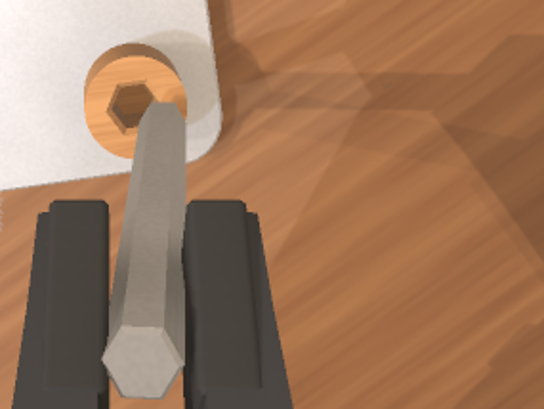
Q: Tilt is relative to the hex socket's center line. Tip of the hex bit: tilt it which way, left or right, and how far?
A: 6° to the left
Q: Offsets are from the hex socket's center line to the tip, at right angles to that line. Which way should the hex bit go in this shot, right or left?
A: It should go left.
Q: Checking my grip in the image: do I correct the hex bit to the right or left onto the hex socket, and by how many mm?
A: Left, 4 mm
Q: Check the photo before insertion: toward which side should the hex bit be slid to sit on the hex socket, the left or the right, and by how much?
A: The left, 4 mm
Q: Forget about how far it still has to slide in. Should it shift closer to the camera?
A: Yes
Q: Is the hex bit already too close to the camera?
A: No
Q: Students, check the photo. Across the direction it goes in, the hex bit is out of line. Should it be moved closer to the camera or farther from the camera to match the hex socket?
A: Closer
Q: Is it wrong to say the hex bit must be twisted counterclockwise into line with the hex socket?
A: No
